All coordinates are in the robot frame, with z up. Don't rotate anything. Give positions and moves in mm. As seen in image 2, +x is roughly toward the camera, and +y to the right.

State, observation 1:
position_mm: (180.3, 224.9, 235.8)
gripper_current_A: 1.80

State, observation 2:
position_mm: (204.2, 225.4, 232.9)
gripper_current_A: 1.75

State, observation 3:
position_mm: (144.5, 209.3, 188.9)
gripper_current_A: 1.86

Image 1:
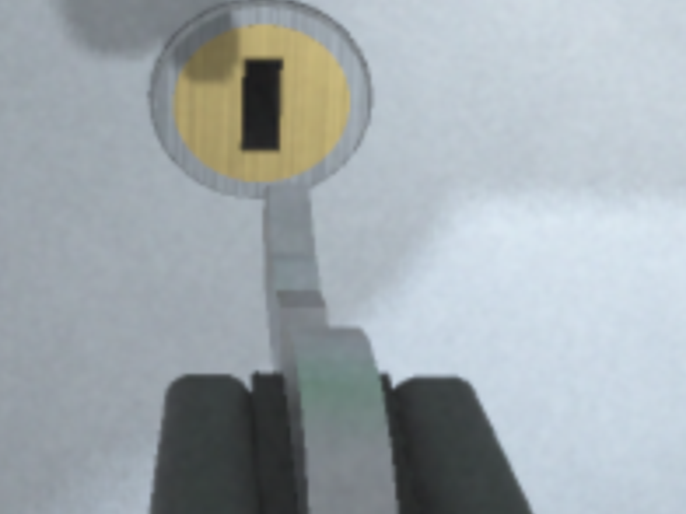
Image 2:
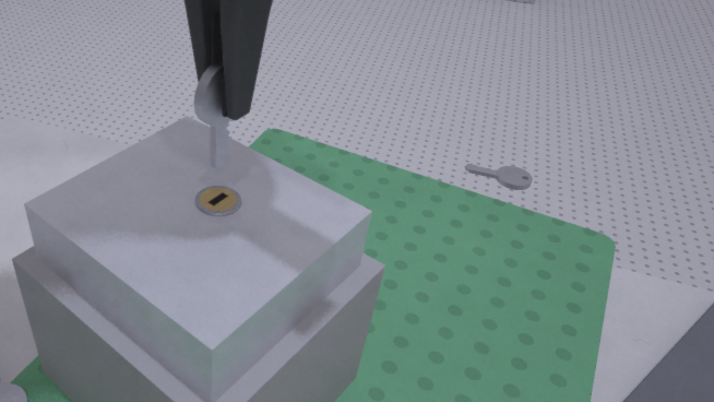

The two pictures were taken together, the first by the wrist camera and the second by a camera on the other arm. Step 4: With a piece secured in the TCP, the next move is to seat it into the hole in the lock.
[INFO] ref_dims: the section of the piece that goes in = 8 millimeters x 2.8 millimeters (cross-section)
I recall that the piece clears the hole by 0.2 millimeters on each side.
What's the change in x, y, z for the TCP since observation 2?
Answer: (-59.7, -16.1, -44.0)

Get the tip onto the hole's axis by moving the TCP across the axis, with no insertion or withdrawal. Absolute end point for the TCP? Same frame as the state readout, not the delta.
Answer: (144.1, 208.7, 188.9)
